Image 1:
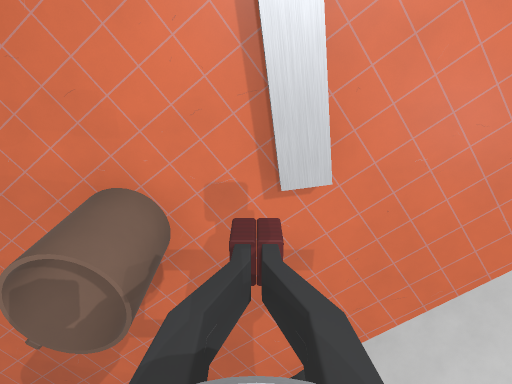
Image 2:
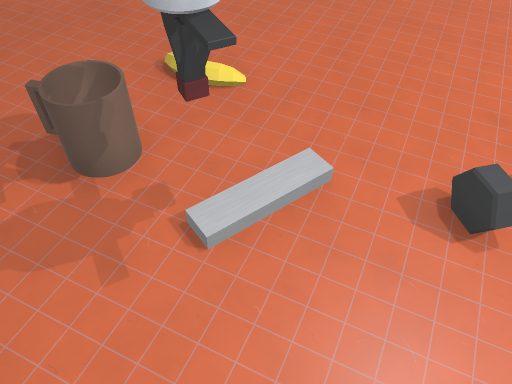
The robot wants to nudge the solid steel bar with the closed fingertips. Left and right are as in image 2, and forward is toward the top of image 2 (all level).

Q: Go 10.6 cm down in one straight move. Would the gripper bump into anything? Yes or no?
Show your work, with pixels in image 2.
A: Path of the gripper's tip: (193, 92) to (203, 178)
Height above the table: 14.0 cm to 3.4 cm
Nothing is in the way.
Answer: No
